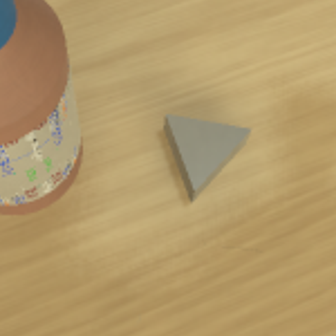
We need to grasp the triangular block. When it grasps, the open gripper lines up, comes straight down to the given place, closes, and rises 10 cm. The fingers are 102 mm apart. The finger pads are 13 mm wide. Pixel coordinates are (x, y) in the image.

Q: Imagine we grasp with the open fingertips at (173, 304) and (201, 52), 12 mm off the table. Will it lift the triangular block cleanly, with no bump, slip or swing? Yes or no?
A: Yes
